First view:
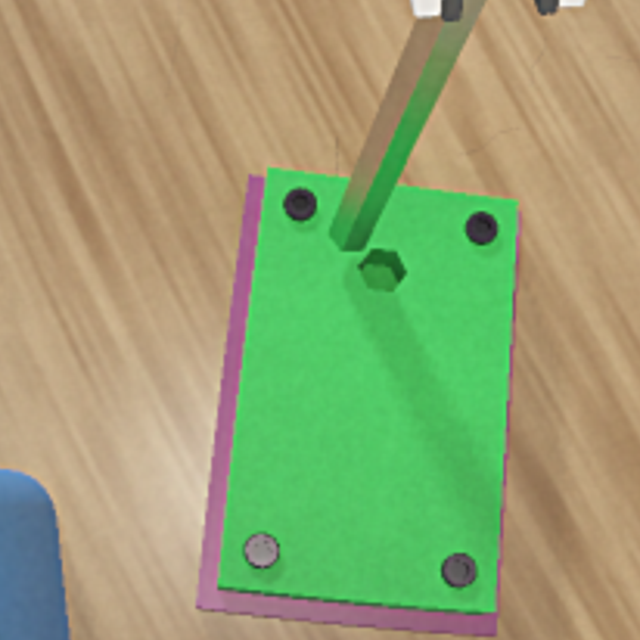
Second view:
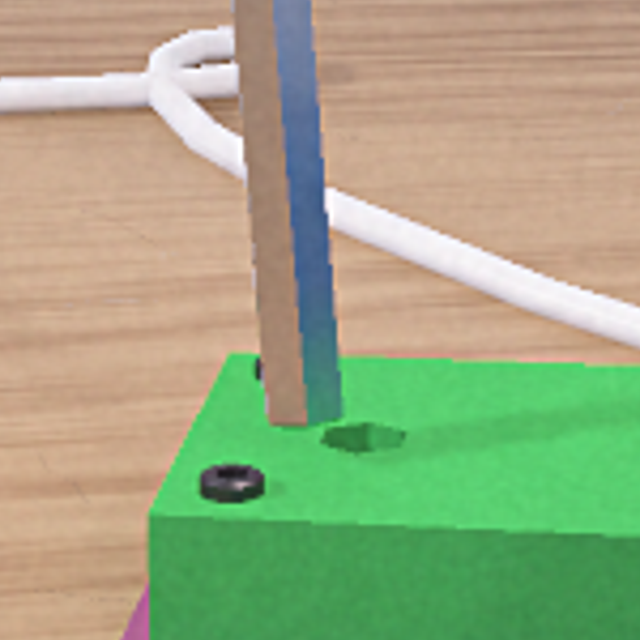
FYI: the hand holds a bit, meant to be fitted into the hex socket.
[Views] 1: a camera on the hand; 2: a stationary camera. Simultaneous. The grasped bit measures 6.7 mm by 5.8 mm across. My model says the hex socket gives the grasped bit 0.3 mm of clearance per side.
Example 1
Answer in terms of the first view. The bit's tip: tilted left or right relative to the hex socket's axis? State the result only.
Left
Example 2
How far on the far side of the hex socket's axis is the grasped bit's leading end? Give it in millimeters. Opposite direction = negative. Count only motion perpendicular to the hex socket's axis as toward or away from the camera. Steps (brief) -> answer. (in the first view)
The first view: tip at [349, 233], hex socket at [382, 269]
The second view: tip at [304, 419], hex socket at [363, 437]
Let g be the gap along the axis, d the offset away from the first view's camera, and s the offset to the right in the first view
s ≈ -6.3 mm
In the first view it looks 3.0 mm out along the axis: 0.32 g + 0.95 d + 0.05 s = 3.0
In the second view it looks 1.4 mm out along the axis: 0.94 g + 0.12 d + 0.32 s = 1.4
Solving: g = 3.3 mm, d = 2.4 mm
Final answer: 2.4
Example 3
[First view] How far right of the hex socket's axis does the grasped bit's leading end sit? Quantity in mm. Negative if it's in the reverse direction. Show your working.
Tip at [349, 233], hex socket at [382, 269]
Gap along the axis ≈ 3.4 mm
Pushed straight in, it lands at [347, 241]
Its miss has a component of 42.9 px left
Scale that way ≈ 6.82 px/mm
Offset = 42.9 / 6.82 = 6.3 mm
Final answer: -6.3
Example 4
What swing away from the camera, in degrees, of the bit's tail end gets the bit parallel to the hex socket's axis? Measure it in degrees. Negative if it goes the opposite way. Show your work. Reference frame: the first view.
Tip at [349, 233]
50 mm back along its center line: [428, 58]
If it were straight, that would be at [395, 86]
The difference has a component of 38.4 px farther from the camera
At about 8.09 px/mm, that's 38.4 / 8.09 = 4.7 mm
Its tail end leans asin(4.7 / 50) = 5° that way, so its tip points closer to the camera
Final answer: -5
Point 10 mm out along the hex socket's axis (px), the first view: [391, 248]
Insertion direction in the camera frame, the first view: [-0.20, 0.42, 0.89]
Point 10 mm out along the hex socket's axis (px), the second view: [362, 316]
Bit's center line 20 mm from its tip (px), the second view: [283, 165]
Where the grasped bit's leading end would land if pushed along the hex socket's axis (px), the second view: [305, 460]
